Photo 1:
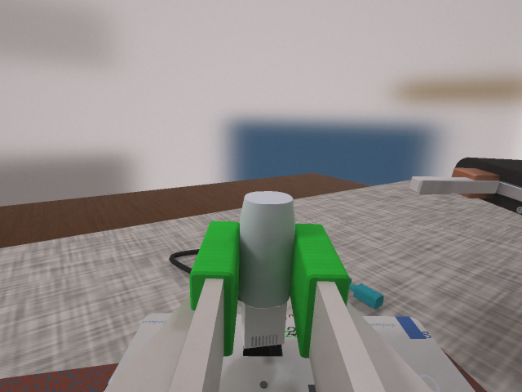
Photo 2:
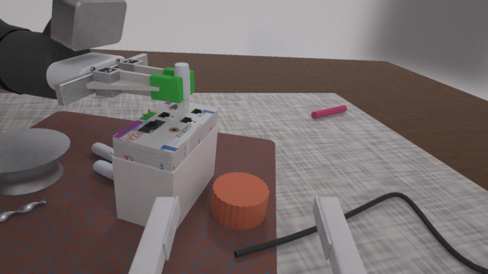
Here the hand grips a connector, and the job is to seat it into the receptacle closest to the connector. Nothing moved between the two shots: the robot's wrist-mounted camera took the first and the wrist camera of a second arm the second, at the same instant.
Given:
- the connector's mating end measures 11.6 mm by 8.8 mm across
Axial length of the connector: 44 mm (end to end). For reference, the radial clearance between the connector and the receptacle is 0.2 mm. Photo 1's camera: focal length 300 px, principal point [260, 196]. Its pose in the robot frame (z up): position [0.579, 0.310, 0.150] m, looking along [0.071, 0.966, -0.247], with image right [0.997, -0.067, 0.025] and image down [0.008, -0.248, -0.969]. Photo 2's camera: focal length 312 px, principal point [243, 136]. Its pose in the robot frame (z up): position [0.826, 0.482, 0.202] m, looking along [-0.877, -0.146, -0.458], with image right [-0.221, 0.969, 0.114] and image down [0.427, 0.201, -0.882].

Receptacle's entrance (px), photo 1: [262, 347]
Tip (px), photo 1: [262, 338]
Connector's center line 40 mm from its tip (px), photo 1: [268, 211]
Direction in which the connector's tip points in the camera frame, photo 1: [-0.04, 0.95, 0.30]
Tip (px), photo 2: [183, 113]
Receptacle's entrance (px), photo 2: [186, 119]
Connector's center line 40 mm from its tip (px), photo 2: [181, 68]
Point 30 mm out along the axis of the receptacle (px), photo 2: [187, 88]
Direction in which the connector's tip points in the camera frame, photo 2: [-0.06, 0.89, 0.46]
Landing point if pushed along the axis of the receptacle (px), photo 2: [183, 119]
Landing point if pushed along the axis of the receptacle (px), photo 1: [261, 355]
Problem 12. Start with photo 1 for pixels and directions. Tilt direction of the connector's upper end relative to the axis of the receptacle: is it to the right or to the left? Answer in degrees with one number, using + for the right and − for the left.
0.8
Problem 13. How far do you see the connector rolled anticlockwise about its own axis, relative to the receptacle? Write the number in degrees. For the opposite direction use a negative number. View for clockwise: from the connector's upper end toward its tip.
10.2
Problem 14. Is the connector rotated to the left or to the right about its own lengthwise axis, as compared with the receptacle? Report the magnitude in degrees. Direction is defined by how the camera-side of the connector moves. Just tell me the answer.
Right, 10.2 degrees
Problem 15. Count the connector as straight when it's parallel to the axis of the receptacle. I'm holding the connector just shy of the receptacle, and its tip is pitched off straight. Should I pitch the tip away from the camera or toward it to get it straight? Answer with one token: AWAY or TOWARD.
TOWARD
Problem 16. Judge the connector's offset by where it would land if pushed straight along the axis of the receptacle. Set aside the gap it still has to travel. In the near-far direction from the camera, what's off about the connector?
It's too near the camera.
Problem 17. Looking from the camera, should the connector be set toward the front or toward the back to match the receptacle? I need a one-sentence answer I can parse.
It should be set toward the back.
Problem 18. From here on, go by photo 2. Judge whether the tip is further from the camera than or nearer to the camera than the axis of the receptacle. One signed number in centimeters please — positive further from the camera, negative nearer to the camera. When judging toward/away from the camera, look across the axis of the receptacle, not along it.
0.2
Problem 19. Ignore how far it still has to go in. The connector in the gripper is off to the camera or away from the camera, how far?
Away from the camera, 2 mm.
